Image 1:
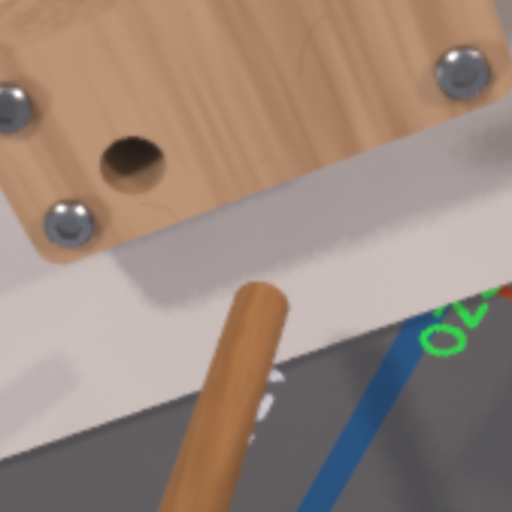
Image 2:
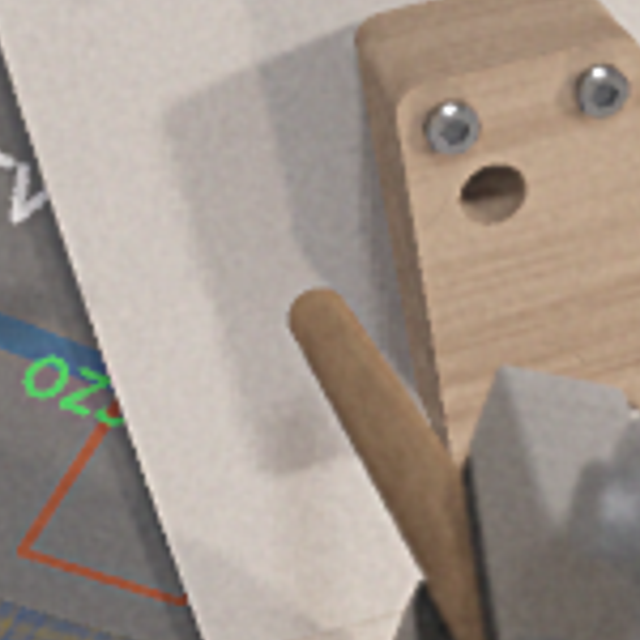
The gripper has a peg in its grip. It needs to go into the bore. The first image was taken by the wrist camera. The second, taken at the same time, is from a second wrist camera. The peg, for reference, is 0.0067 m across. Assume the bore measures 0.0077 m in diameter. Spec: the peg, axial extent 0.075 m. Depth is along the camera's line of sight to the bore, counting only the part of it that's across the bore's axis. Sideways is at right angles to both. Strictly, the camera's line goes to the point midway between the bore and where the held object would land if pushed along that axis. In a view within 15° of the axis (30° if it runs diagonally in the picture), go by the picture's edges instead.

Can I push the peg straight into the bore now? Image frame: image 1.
No. Swing the peg's rear end 15.7° to the right and 2.9° nearer to the camera, pivoting on its leading end. Shift the peg 14.0 mm to the left and 18.1 mm nearer to the camera. Then guide it straight in.
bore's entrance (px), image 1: (133, 166)
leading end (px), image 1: (261, 302)
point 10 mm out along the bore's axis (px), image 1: (132, 210)
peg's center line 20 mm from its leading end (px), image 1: (225, 413)
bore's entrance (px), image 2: (493, 194)
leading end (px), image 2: (317, 316)
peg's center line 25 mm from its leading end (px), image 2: (370, 403)
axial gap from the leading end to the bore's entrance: 3.3 mm
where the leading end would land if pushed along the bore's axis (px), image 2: (311, 299)
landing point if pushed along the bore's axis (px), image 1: (259, 287)
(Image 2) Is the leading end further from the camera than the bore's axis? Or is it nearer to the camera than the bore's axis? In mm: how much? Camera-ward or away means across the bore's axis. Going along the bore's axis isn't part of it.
2.2 mm further
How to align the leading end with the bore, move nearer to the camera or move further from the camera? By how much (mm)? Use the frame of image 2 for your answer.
2.2 mm nearer
